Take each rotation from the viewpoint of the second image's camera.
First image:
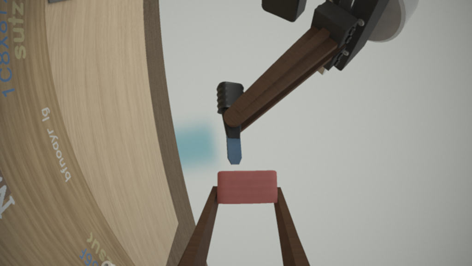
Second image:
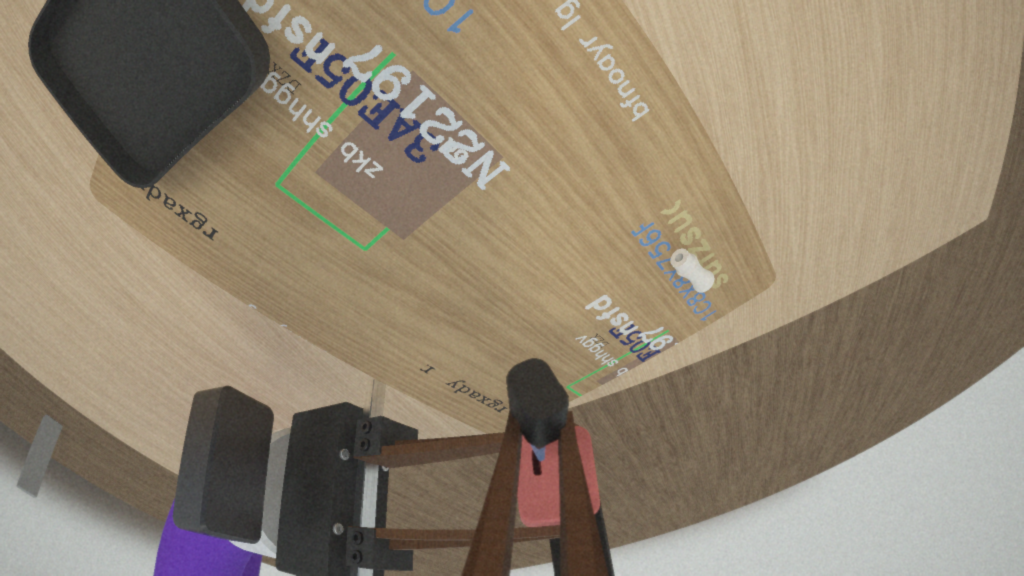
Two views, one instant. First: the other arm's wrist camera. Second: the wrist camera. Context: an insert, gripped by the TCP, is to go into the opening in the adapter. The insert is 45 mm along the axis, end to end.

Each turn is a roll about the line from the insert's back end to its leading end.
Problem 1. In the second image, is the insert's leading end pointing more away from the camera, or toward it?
Away
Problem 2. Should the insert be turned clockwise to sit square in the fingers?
Yes
